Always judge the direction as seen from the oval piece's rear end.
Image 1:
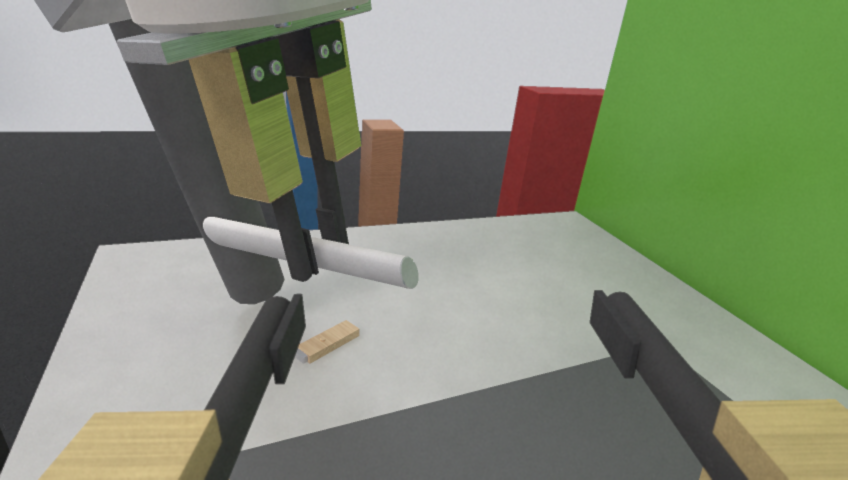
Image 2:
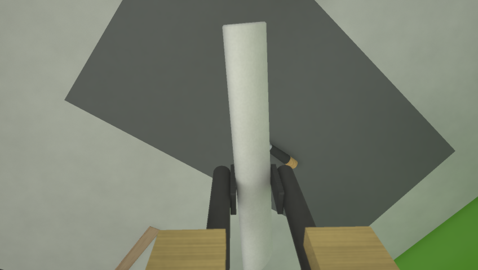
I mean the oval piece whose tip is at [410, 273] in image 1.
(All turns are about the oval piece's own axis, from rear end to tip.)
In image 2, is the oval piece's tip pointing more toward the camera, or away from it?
away

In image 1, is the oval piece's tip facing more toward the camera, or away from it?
toward

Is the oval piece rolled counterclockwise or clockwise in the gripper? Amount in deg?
clockwise, 31.8°
